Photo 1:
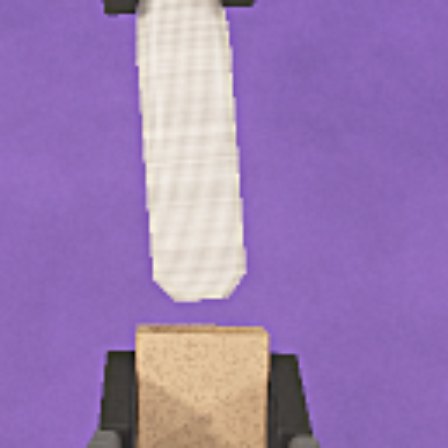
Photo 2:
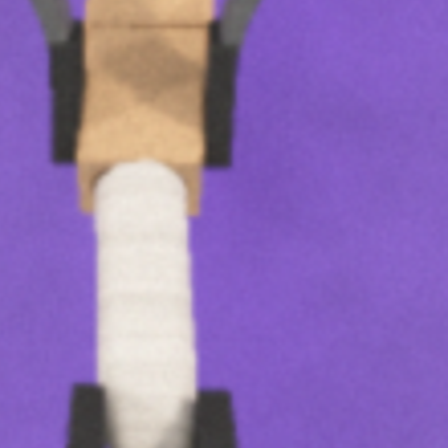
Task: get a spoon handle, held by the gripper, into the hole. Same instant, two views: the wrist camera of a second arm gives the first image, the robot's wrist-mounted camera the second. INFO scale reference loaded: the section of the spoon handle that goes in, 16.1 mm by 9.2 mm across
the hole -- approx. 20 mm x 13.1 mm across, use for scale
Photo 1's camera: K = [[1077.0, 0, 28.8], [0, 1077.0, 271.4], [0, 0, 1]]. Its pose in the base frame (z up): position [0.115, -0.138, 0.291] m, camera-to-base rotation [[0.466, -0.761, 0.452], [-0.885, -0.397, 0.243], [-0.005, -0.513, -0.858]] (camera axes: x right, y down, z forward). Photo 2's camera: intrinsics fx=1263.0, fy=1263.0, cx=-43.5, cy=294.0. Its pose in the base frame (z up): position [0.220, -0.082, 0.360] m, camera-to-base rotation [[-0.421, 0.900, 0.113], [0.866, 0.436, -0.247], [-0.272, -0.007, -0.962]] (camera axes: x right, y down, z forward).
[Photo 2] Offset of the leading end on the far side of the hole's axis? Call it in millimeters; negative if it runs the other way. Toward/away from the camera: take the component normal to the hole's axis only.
-13.9
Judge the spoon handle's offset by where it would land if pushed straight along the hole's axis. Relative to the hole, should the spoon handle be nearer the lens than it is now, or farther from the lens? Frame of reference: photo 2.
Farther
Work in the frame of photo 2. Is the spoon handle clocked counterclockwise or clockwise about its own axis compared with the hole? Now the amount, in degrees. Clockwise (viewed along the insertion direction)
clockwise, 2 deg
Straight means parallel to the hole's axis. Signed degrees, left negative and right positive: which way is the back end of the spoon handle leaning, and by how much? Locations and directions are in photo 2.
+5°
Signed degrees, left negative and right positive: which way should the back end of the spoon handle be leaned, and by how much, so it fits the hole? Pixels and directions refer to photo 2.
-5°
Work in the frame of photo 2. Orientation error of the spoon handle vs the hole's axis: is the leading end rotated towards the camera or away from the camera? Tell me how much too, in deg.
0 deg
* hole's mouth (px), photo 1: [200, 329]
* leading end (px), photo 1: [200, 298]
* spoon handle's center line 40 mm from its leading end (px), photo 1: [184, 71]
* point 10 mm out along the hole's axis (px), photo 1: [201, 276]
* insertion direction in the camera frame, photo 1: [0.00, 1.00, 0.05]
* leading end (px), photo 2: [139, 171]
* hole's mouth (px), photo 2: [139, 188]
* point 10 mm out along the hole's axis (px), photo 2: [136, 229]
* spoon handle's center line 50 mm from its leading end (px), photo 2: [148, 407]
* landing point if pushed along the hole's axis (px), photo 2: [141, 143]
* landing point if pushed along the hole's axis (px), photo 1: [200, 337]
